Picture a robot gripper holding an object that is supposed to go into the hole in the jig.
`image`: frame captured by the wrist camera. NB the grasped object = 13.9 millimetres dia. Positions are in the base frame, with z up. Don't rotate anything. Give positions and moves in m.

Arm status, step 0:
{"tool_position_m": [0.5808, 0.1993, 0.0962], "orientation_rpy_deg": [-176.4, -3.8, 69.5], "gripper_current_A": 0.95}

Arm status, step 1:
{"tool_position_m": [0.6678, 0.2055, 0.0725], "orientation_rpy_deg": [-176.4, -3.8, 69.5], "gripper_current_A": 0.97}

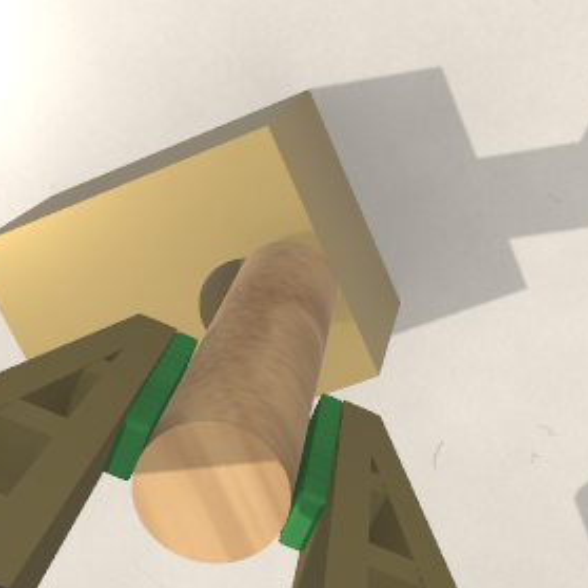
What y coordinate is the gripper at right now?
0.2055 m
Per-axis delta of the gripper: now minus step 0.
[0.0870, 0.0062, -0.0237]
